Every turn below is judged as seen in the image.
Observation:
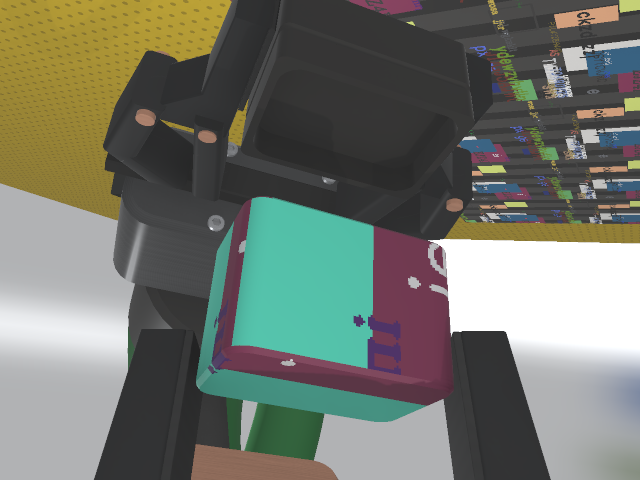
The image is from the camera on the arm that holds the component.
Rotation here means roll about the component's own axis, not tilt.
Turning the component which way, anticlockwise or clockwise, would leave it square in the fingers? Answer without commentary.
anticlockwise
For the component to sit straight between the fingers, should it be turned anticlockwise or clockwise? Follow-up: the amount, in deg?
anticlockwise, 23°
